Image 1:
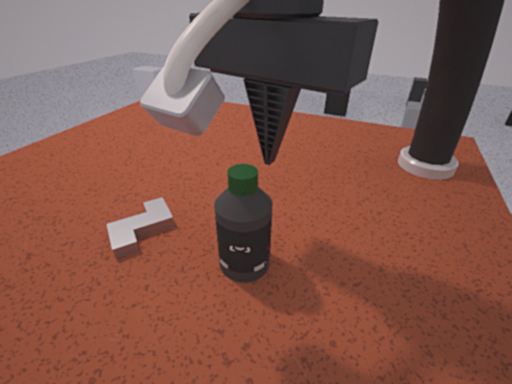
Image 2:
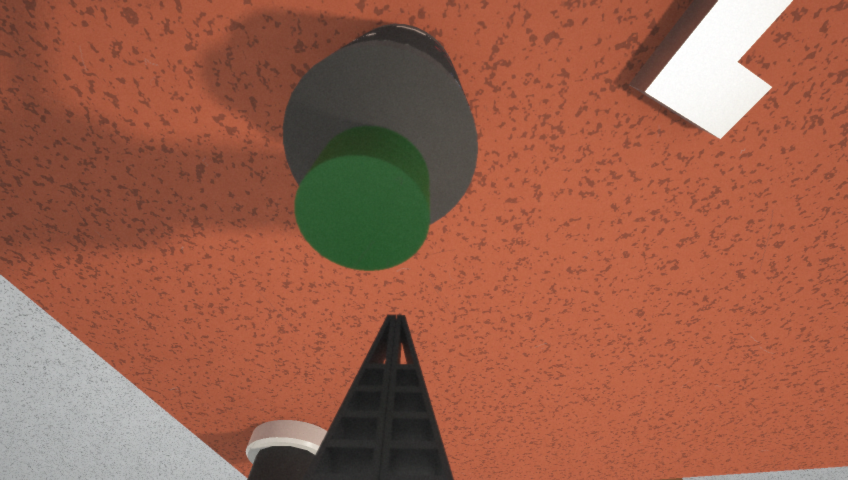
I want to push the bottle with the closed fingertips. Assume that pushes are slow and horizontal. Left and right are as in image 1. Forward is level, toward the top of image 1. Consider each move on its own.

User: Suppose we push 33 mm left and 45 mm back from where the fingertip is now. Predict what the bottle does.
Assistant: It starts to tip over.

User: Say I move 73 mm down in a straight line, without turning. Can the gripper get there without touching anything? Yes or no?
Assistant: Yes
